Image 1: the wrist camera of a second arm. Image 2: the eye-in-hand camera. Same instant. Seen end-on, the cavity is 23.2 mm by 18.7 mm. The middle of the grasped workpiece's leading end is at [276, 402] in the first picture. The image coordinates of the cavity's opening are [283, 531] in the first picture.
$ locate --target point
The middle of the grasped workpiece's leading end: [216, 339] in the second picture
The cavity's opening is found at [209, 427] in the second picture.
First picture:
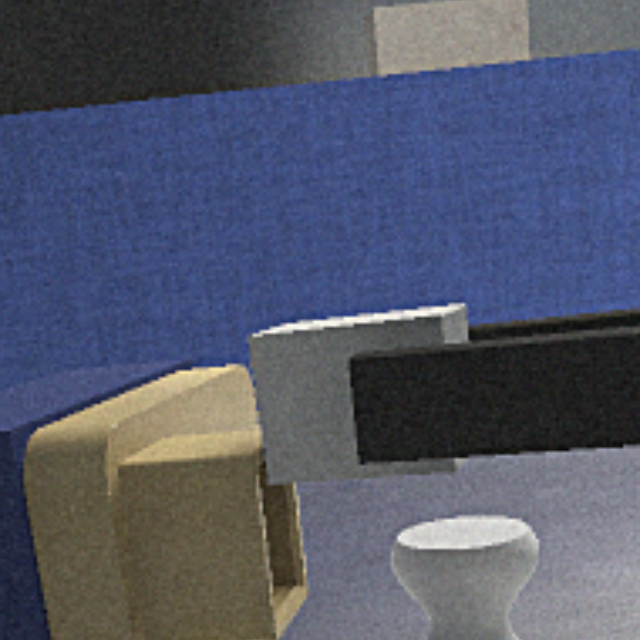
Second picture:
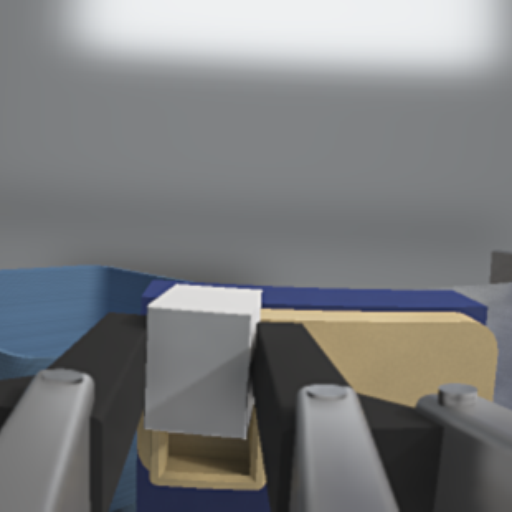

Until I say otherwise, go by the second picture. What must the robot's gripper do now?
Swing the grasped workpiece's back end 6° right, pivoting on its leading end. Shift the grasped workpiece 1 mm left and 20 mm to the far side. Then slide it straight in.
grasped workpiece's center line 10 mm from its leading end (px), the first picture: [338, 396]
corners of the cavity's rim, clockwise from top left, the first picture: [260, 471], [287, 448], [303, 584], [278, 618]
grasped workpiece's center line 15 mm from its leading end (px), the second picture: [207, 355]
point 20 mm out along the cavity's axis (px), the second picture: [207, 463]
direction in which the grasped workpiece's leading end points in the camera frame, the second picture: [0.06, 0.11, 0.99]
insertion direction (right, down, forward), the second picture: [-0.04, 0.08, 1.00]
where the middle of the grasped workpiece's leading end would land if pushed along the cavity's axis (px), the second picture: [216, 337]
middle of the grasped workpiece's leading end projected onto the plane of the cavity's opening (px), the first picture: [268, 403]
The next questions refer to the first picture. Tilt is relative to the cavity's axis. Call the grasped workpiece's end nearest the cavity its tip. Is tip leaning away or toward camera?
away
